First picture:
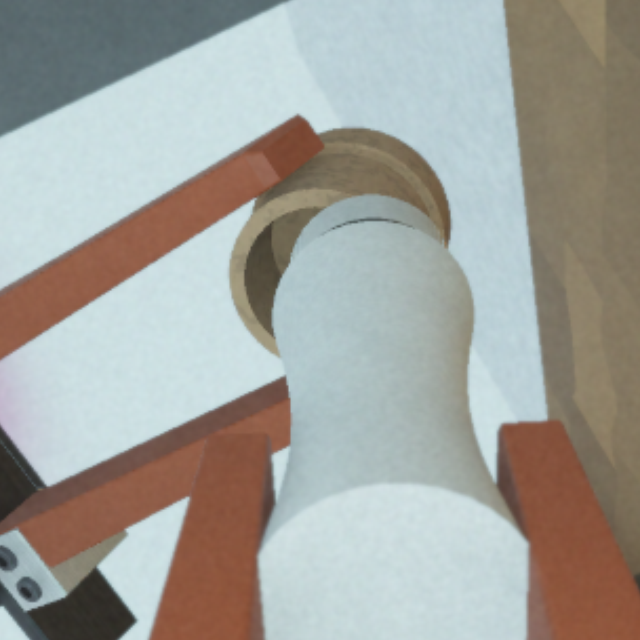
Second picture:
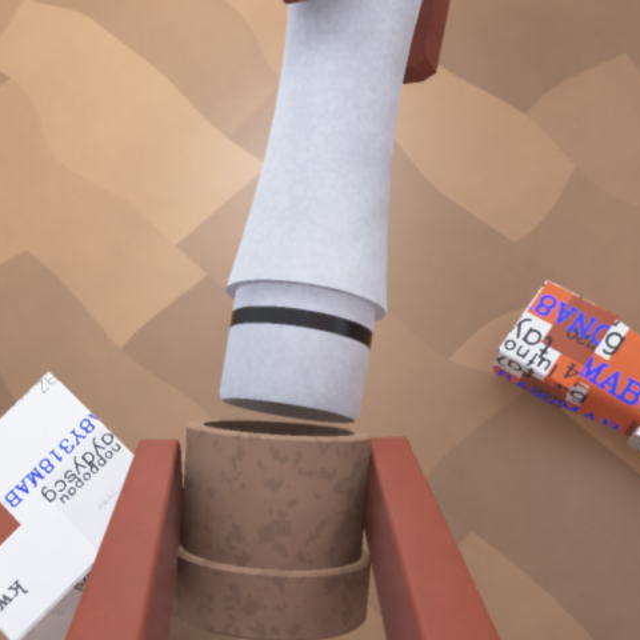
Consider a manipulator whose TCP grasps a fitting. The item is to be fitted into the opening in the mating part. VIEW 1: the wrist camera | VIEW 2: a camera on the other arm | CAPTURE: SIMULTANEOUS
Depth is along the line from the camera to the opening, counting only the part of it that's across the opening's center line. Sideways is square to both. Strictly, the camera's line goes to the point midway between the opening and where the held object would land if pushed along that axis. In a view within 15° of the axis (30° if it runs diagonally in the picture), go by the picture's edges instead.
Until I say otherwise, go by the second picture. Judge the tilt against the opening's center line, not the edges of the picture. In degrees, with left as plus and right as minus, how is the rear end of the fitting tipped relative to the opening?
-5.4°
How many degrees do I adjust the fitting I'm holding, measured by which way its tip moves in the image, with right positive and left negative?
5.4°
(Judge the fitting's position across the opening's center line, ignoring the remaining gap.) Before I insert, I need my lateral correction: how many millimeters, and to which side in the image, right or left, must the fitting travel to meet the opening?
1.3 mm, left
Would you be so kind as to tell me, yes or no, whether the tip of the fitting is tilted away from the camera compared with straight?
No
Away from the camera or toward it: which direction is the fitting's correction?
Toward the camera.
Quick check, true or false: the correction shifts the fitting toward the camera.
True
